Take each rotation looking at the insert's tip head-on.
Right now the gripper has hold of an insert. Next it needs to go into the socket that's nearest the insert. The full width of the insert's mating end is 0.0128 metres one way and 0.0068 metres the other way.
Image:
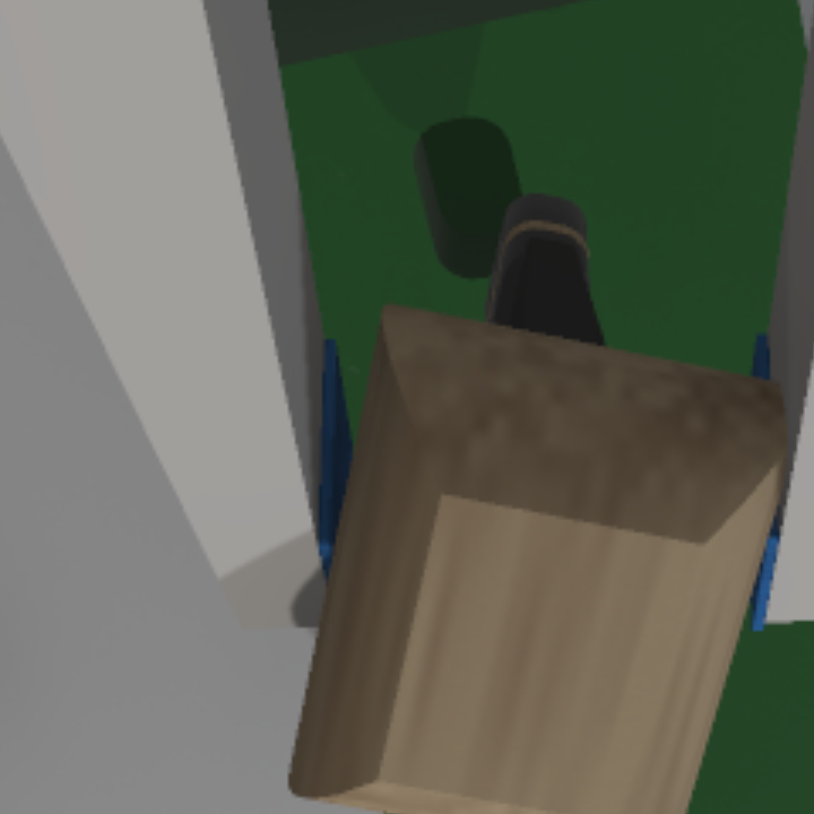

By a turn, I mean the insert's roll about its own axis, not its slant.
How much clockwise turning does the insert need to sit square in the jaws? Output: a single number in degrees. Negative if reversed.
+13.1
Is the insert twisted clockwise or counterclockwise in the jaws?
counterclockwise
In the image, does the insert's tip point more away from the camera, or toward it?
away
